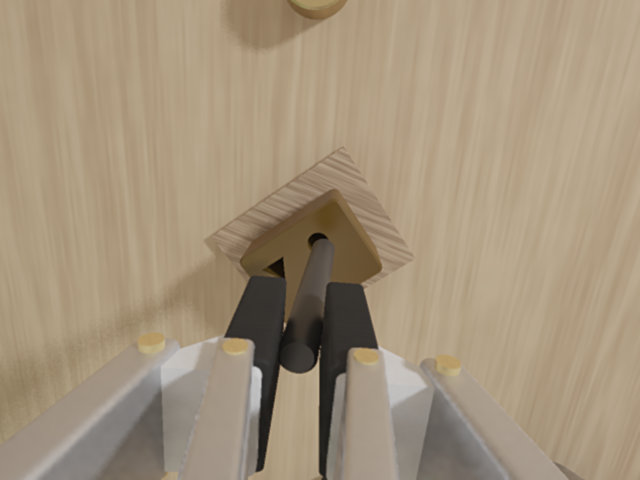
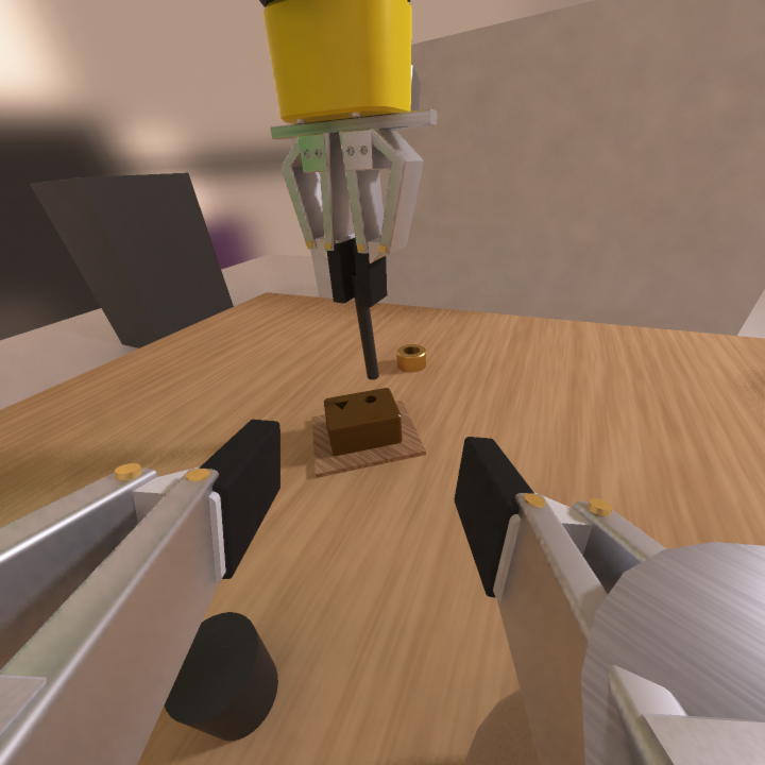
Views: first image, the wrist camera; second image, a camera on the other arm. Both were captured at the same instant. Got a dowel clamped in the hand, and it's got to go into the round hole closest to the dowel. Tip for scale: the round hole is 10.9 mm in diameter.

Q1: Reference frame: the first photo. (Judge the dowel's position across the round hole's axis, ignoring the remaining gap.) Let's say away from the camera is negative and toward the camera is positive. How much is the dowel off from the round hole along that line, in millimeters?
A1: +4.0 mm
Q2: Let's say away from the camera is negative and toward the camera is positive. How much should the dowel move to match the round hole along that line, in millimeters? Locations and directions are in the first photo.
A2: -4.0 mm
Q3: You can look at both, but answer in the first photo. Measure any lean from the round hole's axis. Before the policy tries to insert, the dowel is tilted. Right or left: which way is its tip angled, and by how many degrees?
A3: Right, 3 degrees
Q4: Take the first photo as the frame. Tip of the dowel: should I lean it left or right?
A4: Left.
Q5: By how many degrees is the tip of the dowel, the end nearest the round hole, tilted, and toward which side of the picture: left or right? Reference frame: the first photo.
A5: 3° to the right
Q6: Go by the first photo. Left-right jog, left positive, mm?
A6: 2.8 mm
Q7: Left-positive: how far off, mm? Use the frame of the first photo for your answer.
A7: -2.8 mm
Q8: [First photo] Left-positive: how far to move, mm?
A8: 2.8 mm
